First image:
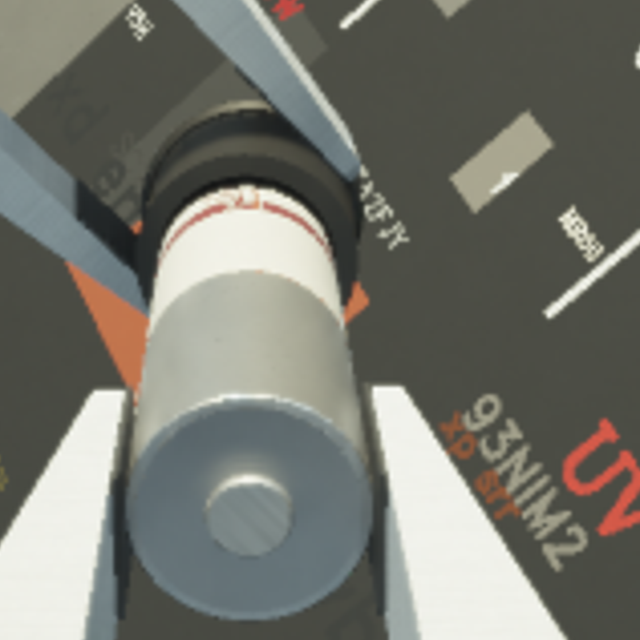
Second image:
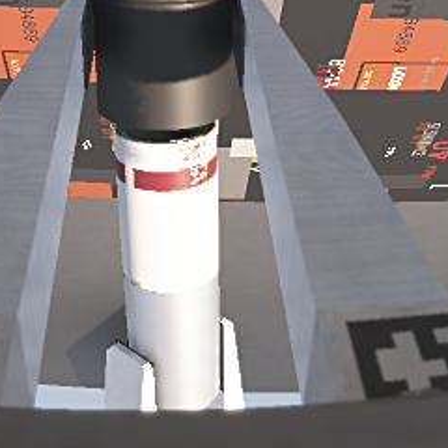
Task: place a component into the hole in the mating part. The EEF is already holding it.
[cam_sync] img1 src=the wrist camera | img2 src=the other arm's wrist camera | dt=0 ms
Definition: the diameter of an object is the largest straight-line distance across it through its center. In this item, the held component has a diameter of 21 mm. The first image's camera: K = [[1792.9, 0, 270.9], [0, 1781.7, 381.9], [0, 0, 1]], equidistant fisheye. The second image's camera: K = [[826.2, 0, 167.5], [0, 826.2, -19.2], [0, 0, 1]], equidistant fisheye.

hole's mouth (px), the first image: x=246, y=262
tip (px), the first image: x=245, y=271
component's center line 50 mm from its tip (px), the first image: x=248, y=424
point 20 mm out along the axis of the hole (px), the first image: x=240, y=312
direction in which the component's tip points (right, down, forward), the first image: [-0.02, -0.35, 0.94]
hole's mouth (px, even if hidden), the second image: x=164, y=105
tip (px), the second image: x=164, y=123
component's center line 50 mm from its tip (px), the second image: x=173, y=322
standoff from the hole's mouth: 3.9 mm
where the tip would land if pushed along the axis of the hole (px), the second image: x=164, y=105
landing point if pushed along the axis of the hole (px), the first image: x=247, y=262
